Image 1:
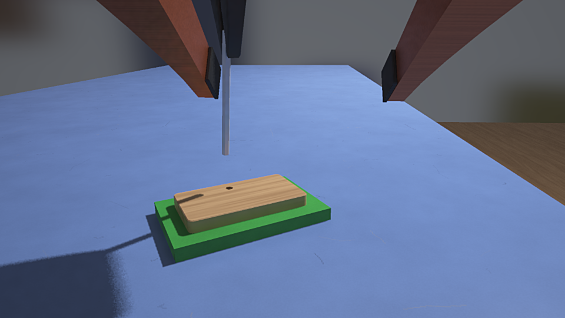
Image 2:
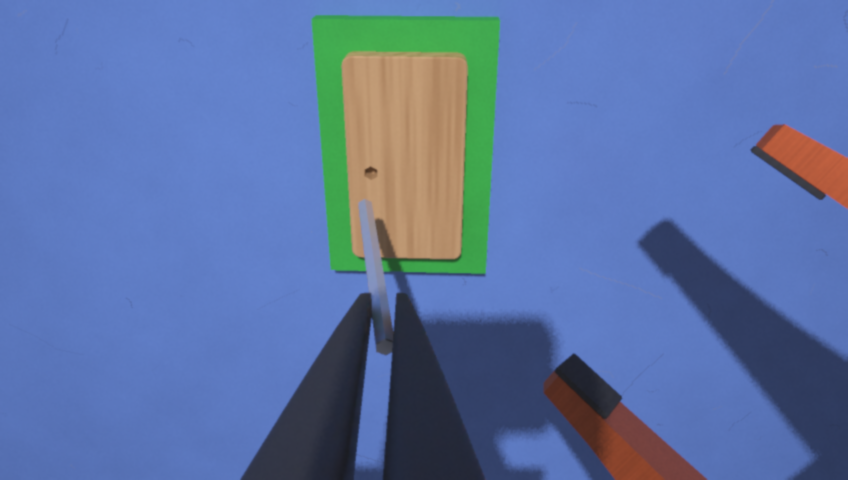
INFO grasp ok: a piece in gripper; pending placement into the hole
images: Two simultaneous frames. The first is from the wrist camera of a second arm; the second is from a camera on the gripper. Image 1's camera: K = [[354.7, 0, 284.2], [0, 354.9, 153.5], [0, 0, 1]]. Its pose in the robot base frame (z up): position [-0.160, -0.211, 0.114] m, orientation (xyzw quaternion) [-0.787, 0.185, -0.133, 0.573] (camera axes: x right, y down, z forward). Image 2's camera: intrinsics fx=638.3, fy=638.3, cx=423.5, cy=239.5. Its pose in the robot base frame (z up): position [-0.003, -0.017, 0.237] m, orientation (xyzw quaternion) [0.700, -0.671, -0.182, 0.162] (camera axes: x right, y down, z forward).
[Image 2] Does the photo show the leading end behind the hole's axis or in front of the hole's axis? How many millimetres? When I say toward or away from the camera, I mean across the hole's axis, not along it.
behind, 1.2 mm
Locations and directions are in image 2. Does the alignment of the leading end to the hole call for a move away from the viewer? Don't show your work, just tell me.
no
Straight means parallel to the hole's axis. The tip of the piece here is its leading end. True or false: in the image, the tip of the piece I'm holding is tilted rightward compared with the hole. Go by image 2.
False
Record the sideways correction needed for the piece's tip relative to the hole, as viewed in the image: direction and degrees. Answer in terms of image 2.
Right, 10°
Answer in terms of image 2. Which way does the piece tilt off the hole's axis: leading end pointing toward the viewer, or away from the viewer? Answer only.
away
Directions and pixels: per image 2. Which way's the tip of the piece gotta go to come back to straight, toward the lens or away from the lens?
Toward
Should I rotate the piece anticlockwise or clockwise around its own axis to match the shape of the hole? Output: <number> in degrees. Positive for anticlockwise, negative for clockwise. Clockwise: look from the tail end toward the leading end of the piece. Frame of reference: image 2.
0
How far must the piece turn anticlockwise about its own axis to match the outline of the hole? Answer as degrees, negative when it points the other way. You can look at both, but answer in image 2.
0
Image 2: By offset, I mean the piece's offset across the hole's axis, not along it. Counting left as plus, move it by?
1.1 mm
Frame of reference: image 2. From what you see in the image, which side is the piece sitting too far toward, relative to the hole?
The right
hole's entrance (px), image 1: [229, 188]
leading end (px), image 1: [225, 154]
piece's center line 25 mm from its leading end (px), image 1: [225, 118]
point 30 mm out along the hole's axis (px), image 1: [226, 146]
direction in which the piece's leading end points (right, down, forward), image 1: [-0.08, 0.89, 0.45]
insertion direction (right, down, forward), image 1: [0.00, 0.95, 0.31]
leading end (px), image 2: [365, 205]
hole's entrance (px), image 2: [371, 173]
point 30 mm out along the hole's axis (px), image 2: [360, 207]
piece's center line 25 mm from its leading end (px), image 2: [370, 239]
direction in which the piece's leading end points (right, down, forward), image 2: [-0.14, -0.47, 0.87]
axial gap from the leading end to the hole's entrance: 25.0 mm
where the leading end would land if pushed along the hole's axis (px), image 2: [373, 176]
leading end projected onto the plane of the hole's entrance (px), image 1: [227, 188]
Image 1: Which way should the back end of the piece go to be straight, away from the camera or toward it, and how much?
Away from the camera, 10 degrees.
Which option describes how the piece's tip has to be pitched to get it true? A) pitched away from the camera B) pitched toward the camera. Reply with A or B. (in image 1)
B
